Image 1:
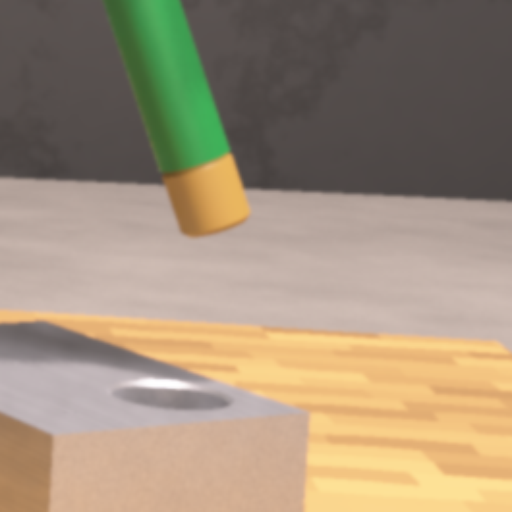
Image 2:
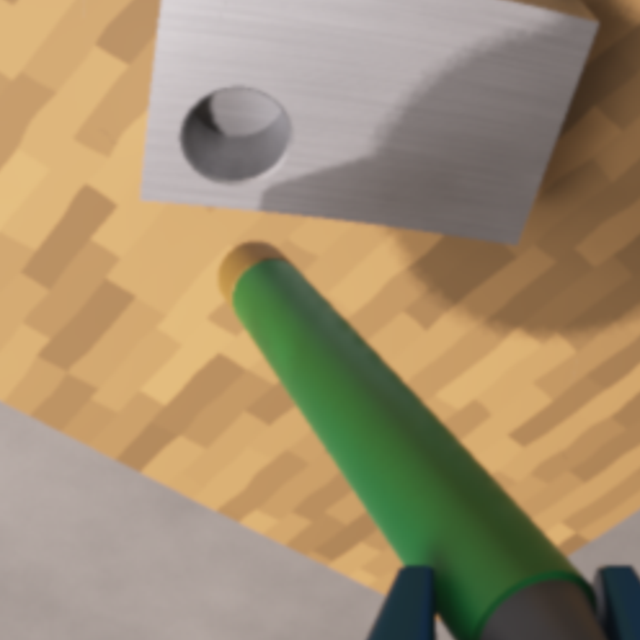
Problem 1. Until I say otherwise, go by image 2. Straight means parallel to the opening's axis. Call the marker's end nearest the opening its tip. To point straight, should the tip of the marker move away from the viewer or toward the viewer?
toward
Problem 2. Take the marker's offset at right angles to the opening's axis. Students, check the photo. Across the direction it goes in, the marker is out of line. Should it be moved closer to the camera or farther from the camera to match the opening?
Closer
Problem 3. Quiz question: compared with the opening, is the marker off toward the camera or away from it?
Away from it
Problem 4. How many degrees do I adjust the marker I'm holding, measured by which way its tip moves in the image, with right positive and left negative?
13°
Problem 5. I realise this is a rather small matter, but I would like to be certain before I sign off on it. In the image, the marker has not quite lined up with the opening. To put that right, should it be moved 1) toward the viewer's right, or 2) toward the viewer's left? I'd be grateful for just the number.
2
